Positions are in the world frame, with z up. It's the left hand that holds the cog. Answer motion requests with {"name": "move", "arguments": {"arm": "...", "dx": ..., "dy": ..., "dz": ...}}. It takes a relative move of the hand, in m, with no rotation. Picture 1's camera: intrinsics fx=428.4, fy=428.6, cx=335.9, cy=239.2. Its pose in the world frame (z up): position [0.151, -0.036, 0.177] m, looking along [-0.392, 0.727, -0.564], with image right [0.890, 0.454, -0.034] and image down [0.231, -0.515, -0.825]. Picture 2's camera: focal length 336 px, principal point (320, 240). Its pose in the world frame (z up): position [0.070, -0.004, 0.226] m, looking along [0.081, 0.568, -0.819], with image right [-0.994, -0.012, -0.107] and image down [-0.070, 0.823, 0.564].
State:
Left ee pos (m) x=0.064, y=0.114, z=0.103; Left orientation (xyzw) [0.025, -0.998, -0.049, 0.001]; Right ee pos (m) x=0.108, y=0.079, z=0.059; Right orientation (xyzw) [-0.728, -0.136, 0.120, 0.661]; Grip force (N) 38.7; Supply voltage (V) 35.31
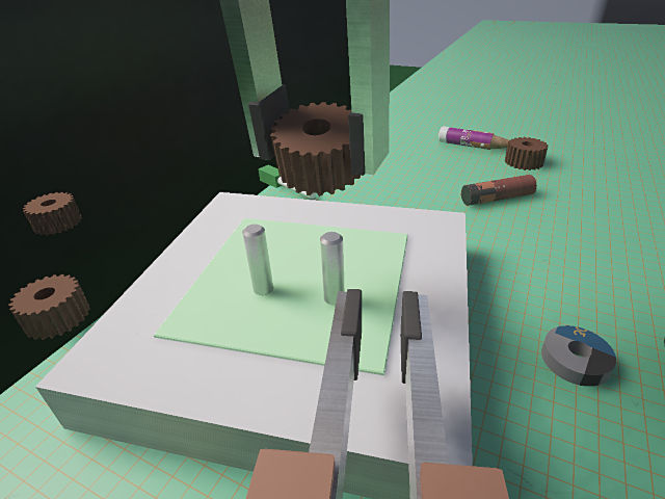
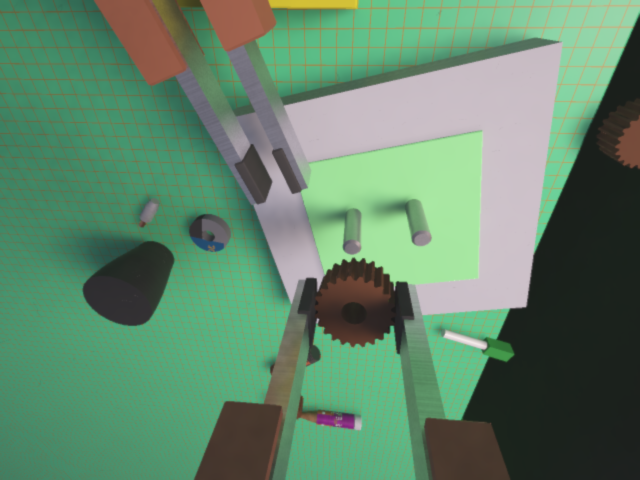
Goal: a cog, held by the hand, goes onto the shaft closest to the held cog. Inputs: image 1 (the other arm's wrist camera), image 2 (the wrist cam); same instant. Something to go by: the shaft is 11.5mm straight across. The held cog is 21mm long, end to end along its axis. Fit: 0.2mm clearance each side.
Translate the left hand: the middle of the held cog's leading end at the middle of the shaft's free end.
{"name": "move", "arguments": {"arm": "left", "dx": 0.004, "dy": -0.001, "dz": -0.035}}
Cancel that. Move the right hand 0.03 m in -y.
{"name": "move", "arguments": {"arm": "right", "dx": 0.000, "dy": -0.030, "dz": 0.000}}
